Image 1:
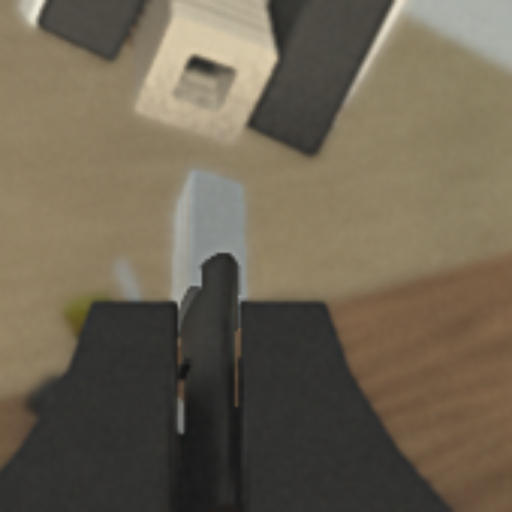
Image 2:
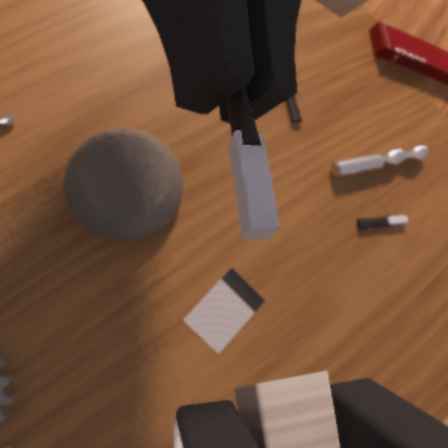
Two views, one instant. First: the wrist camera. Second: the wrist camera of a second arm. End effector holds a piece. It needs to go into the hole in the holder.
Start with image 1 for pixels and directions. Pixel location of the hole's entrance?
(205,83)
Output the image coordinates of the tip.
(208,197)
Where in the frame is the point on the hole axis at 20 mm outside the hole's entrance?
(218,189)
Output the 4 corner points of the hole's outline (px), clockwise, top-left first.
(190,52), (239,69), (218,113), (171,97)
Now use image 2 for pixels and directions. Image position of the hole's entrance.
(278,380)
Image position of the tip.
(260,233)
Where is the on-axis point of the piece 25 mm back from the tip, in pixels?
(239,109)
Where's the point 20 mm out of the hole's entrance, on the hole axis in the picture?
(254,255)
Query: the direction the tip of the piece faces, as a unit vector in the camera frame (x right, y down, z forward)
[0.08, 0.98, -0.20]
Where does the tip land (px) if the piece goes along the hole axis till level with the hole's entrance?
(290,378)
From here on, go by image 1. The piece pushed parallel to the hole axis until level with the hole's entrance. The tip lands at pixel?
(194,71)
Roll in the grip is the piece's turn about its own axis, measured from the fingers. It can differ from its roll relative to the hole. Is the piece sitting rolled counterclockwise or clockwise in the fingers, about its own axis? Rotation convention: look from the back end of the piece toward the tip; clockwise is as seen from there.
clockwise
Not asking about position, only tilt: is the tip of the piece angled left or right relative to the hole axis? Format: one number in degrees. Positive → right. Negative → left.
3
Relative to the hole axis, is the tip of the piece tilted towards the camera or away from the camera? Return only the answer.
away
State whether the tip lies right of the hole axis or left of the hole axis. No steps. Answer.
left
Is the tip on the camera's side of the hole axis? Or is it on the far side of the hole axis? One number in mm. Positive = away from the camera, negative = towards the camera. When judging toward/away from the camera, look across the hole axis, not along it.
-1.5
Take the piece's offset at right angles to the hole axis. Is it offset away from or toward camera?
Toward
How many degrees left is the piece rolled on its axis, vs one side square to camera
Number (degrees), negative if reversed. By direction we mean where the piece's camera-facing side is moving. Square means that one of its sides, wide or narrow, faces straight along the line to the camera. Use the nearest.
-21
